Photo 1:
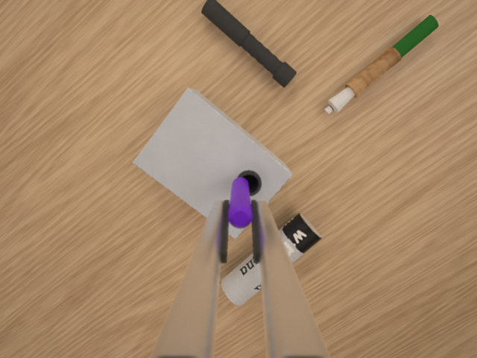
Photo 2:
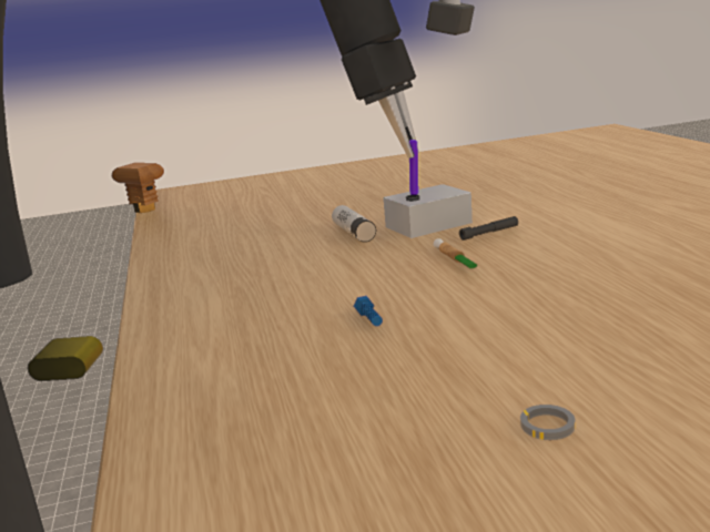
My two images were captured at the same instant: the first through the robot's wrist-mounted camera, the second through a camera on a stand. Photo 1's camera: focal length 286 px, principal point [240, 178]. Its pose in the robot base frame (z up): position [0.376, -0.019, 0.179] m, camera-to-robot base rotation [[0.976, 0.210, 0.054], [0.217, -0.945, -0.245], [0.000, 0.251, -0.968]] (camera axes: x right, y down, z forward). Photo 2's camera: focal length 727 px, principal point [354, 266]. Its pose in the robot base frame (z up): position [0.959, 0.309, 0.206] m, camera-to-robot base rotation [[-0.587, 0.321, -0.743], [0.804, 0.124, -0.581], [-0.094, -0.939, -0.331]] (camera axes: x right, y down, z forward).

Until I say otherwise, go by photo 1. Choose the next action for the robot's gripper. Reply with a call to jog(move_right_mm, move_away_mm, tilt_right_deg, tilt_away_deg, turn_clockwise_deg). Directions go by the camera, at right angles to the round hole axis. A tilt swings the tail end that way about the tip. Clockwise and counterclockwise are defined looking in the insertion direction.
jog(4.5, 0.2, 0, 3, 0)
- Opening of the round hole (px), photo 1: [248, 184]
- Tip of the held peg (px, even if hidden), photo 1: [240, 184]
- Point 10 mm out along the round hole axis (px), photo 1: [249, 189]
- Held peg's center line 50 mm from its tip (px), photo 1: [240, 216]
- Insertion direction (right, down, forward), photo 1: [0.00, -0.25, 0.97]
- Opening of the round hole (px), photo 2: [412, 196]
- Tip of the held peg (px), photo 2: [414, 194]
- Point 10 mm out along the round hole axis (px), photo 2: [412, 185]
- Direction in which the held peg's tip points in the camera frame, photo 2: [0.05, 0.94, 0.35]
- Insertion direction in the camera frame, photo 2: [0.09, 0.94, 0.33]
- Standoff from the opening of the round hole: 0.3 mm
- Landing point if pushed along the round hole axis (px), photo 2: [414, 194]
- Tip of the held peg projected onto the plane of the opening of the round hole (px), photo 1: [240, 184]
